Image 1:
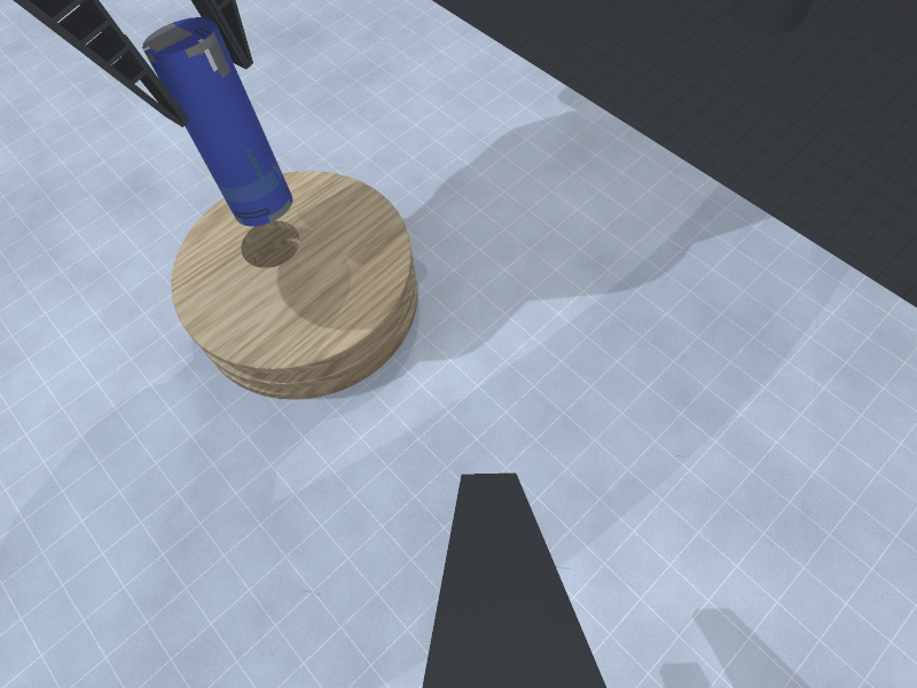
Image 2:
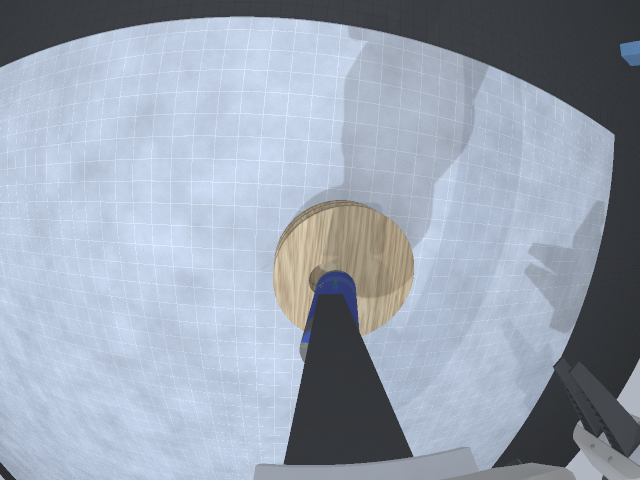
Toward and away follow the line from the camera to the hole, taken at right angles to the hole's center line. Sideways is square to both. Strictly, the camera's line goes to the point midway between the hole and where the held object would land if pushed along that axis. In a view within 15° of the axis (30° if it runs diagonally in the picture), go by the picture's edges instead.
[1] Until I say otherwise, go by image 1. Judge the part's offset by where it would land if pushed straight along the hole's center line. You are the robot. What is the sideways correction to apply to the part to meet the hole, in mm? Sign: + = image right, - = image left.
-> -4.4 mm

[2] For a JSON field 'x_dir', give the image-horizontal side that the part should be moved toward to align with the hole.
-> left

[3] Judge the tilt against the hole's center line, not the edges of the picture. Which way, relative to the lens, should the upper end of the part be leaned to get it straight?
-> Toward the lens

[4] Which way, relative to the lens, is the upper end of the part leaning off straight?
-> Away from the lens
